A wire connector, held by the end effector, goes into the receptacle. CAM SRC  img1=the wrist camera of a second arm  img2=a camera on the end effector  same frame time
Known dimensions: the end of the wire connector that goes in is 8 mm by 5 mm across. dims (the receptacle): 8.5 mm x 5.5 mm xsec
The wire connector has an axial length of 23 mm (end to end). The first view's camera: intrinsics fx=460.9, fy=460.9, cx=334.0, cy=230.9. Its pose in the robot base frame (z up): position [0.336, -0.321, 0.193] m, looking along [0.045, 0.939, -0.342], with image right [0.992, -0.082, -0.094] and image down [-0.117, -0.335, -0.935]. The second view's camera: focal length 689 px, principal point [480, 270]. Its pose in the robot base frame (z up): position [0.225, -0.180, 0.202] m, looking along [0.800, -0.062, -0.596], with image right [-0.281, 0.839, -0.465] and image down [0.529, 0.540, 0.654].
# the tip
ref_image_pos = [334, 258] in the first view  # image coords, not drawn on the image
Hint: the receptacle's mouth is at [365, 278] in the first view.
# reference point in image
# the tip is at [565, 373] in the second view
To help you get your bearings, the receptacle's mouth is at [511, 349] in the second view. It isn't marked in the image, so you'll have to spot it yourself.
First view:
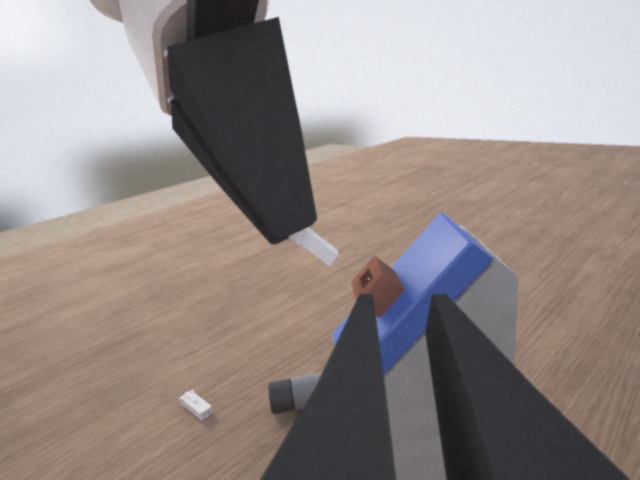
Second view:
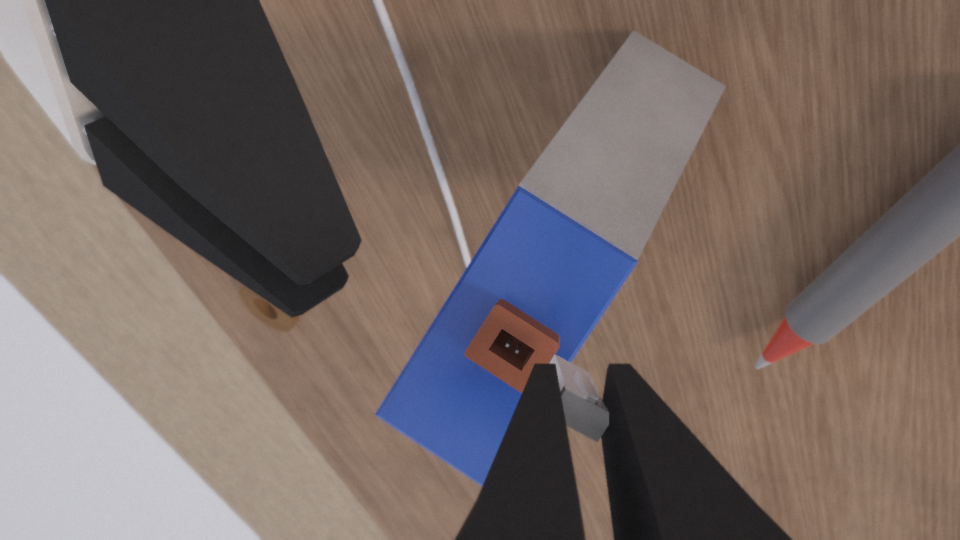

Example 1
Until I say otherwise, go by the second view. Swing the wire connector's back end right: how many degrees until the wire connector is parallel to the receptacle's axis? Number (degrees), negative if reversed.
-7
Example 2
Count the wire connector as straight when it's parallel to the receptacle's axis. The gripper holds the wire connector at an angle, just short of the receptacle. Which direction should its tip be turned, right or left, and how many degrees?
Right, 7 degrees
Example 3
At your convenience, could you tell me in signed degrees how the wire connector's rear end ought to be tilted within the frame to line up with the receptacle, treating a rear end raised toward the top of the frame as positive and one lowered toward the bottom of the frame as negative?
+5°
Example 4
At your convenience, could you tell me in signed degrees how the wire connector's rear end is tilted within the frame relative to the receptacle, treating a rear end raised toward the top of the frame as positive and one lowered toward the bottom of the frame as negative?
-5°
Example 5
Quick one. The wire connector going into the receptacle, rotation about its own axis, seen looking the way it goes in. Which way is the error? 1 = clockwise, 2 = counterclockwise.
2
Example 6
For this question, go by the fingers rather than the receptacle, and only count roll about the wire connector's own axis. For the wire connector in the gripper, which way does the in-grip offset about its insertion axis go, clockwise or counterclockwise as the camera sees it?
clockwise
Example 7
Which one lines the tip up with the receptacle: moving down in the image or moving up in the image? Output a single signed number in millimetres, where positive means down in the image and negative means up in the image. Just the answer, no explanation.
-3
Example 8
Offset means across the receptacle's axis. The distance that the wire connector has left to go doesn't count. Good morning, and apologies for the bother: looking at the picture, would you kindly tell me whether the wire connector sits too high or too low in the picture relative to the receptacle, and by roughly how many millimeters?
Too low, by 3 mm
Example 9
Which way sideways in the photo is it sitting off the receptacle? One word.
right
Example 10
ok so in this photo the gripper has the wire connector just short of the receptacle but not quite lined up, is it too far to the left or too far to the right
too far to the right
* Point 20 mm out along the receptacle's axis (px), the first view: [321, 246]
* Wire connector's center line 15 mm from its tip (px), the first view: [302, 233]
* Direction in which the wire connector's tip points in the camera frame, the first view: [0.77, 0.62, 0.13]
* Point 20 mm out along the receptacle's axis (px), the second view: [503, 370]
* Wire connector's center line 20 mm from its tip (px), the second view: [579, 409]
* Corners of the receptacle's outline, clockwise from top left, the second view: [501, 328], [535, 350], [521, 371], [488, 349]
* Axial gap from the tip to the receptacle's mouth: 10 mm
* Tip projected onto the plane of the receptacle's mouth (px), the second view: [565, 362]
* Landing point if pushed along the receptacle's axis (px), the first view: [354, 273]
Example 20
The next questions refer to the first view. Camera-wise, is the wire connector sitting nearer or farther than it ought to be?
farther
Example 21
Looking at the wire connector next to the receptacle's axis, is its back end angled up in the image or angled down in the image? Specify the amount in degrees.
Up, 2 degrees
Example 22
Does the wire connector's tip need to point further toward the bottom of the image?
No
